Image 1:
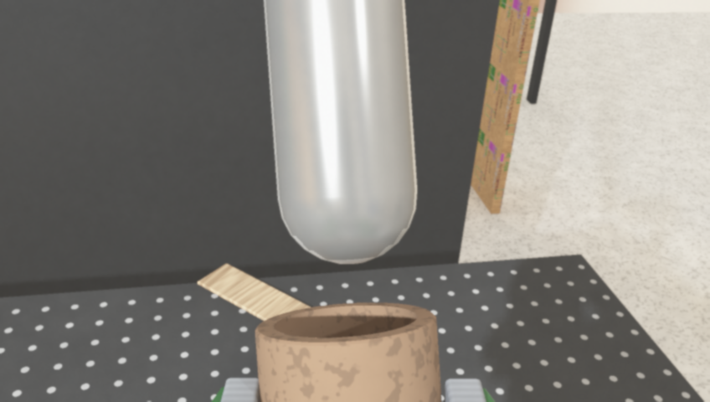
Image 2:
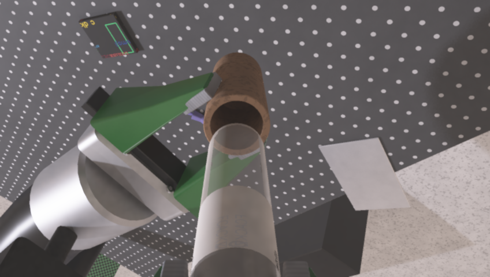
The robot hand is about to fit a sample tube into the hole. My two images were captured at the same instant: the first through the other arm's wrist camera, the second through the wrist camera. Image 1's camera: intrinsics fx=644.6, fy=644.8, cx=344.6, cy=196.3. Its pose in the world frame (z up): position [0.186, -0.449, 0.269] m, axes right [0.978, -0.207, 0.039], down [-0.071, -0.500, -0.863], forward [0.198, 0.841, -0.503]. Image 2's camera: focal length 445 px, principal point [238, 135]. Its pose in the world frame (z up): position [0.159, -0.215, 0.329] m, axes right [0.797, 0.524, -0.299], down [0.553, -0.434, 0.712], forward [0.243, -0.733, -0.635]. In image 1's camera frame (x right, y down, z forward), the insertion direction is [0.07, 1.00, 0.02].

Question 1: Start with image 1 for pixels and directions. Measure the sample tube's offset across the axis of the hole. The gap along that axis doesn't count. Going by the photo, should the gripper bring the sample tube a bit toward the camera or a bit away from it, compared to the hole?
A bit away from the camera, 1.7 mm.
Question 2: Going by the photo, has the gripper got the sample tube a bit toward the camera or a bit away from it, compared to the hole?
A bit toward the camera, 1.7 mm.
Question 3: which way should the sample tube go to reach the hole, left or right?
left
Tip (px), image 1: [352, 262]
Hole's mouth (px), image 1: [345, 319]
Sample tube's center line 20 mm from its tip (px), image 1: [344, 145]
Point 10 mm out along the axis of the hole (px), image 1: [341, 262]
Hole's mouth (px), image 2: [236, 125]
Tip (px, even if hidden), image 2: [236, 139]
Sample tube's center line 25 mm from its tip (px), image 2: [236, 165]
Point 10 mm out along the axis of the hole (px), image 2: [236, 134]
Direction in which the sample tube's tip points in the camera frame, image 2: [0.00, -0.40, 0.92]
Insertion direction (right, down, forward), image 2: [0.00, -0.40, 0.91]
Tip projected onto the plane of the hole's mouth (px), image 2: [236, 130]
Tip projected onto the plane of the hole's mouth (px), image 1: [356, 321]
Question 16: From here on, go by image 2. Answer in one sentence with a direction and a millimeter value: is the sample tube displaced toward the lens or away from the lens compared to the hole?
It is displaced 2.5 mm away from the lens.
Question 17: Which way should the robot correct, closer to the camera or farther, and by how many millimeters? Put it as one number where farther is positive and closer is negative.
-2.5 mm
